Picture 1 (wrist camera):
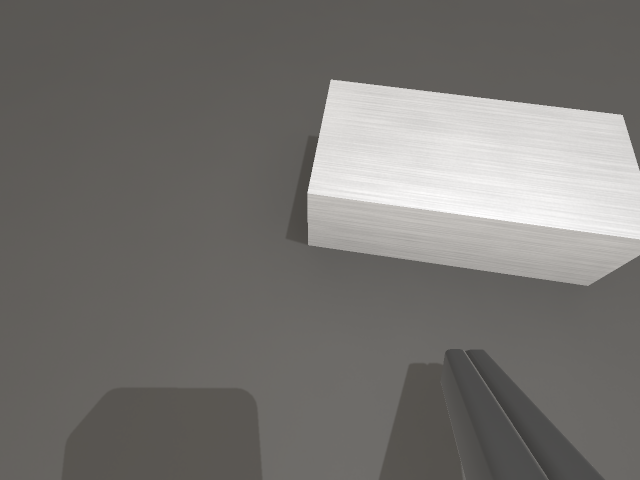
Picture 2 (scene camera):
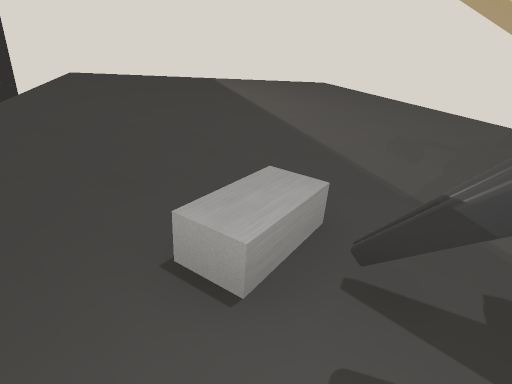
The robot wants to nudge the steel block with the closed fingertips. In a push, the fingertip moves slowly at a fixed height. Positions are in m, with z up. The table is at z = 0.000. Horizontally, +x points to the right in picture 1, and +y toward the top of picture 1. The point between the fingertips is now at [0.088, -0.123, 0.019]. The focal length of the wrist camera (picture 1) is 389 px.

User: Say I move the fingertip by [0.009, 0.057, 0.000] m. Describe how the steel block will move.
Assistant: It slides along with almost no turn.
